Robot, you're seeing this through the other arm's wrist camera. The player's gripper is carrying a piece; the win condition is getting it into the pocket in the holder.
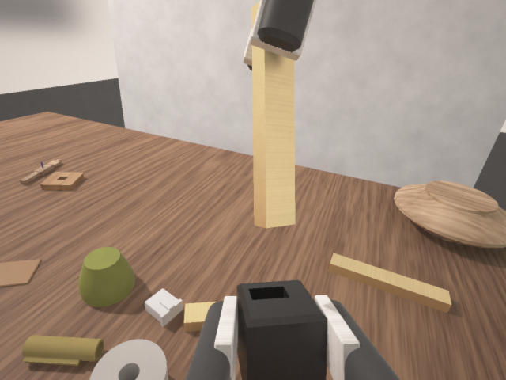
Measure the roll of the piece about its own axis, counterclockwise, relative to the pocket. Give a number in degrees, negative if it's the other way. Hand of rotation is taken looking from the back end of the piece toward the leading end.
23
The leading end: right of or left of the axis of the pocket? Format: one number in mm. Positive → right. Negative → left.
2
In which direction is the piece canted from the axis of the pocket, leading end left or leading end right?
Right
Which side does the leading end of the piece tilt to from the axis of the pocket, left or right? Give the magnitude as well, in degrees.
Right, 2°
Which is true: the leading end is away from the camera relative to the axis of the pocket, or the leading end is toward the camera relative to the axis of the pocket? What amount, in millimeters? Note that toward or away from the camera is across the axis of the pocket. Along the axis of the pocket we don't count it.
Toward, 1 mm
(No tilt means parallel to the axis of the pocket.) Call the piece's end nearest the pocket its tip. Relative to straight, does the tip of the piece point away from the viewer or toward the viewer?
toward
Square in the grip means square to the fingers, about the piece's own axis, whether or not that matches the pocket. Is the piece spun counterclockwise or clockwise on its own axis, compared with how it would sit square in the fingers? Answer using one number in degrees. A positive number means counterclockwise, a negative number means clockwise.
23
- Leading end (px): (274, 225)
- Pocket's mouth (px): (268, 292)
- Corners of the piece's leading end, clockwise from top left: (254, 225), (282, 221), (295, 224), (266, 228)
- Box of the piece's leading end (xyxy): [254, 221, 295, 228]
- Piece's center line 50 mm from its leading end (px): (273, 96)
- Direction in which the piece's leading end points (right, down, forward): [0.01, 1.00, 0.05]
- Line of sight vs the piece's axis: 79°
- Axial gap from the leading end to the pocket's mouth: 29 mm
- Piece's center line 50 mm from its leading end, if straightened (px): (277, 94)
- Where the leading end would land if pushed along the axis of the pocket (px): (273, 294)
